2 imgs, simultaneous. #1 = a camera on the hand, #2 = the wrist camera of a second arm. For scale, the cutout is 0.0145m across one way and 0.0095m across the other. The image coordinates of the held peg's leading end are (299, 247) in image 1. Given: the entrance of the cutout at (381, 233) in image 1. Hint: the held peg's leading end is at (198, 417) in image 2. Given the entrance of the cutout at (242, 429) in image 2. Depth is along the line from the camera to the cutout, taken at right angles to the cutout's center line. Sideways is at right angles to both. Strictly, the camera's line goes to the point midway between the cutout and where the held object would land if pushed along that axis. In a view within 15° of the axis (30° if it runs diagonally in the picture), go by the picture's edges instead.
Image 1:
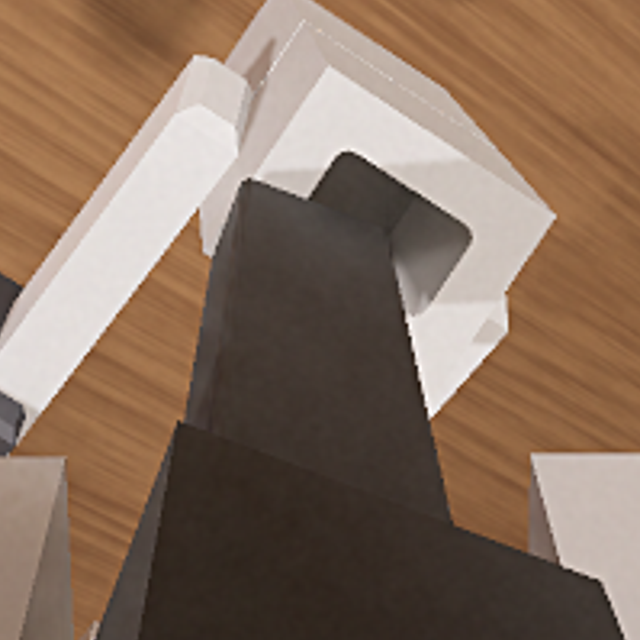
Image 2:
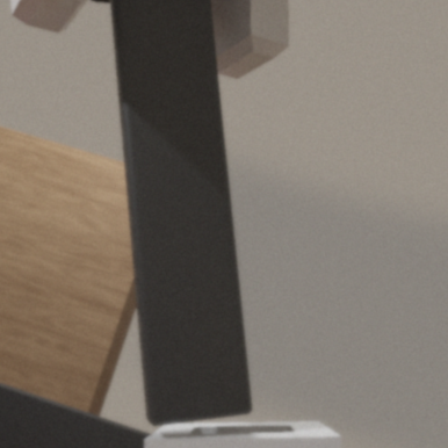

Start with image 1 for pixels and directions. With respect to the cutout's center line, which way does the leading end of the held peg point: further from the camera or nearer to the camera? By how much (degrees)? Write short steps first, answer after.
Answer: If it were straight, the held peg would be seen about 19° from end-on
It's seen about 17° from end-on
Its back end leans 19 - 17 = 2° nearer to the camera, so its leading end points further from the camera
Final answer: 2° further
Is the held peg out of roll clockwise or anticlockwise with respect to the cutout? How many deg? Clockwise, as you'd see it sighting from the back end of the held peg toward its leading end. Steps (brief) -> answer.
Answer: Across its leading end, its midline runs from (231, 221) to (367, 273)
Matched to the cutout, that would run from (239, 207) to (360, 288)
So it's rolled about 13° anticlockwise
Final answer: 13° anticlockwise
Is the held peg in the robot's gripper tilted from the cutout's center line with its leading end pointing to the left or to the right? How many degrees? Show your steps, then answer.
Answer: Leading end at (299, 247)
50 mm back along its center line: (305, 530)
If it were straight, that would be at (387, 553)
The difference has a component of 68.4 px to the left
At about 19.23 px/mm, that's 68.4 / 19.23 = 3.6 mm
Its back end leans asin(3.6 / 50) = 4° that way, so its leading end points to the right
Final answer: 4° right
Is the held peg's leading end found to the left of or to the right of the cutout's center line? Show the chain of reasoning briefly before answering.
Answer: Leading end at (299, 247), cutout at (381, 233)
Gap along the axis ≈ 2.1 mm
Pushed straight in, it lands at (297, 239)
Its miss has a component of 80.4 px to the left
Scale that way ≈ 11.48 px/mm
Offset = 80.4 / 11.48 = 7.0 mm
Final answer: Left
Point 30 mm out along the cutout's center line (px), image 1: (446, 372)
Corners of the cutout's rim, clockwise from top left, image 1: (343, 144), (478, 232), (418, 322), (282, 235)
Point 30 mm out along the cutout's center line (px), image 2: (239, 223)
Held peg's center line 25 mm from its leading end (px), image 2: (181, 235)
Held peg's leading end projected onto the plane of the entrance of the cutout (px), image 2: (198, 433)
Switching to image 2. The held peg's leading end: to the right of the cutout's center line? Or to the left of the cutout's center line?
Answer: Left
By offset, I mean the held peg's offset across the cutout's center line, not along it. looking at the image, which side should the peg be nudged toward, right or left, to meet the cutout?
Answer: right
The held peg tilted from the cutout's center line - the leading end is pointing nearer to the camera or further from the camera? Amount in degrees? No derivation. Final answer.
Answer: 1° further
